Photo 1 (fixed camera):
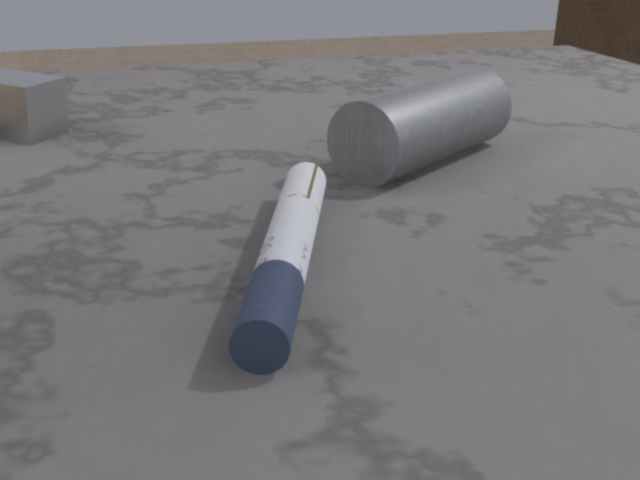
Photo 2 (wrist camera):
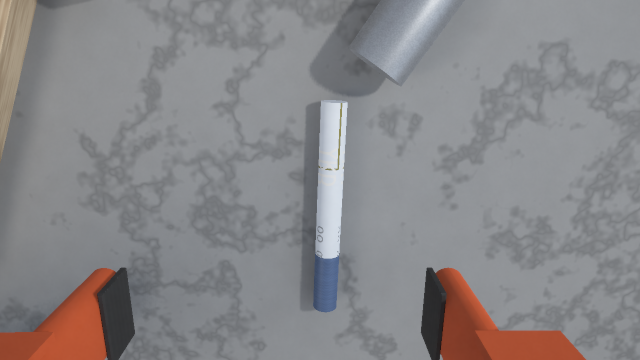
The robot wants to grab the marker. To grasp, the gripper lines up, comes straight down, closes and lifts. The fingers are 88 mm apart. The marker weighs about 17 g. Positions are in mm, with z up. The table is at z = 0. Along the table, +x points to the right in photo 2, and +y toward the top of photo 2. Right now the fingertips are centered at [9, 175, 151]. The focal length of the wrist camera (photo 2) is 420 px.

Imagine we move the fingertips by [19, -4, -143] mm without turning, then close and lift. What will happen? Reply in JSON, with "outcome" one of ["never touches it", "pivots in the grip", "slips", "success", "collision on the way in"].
{"outcome": "success"}

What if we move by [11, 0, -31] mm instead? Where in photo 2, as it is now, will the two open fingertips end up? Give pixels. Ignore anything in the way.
[196, 253] and [431, 253]

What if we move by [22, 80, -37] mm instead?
[214, 26] and [477, 29]

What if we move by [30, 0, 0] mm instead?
[231, 300] and [520, 299]

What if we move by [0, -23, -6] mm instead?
[147, 352] and [414, 351]

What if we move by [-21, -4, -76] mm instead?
[154, 218] and [339, 218]

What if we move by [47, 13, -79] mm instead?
[297, 181] and [481, 182]

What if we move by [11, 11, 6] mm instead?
[157, 277] and [469, 277]
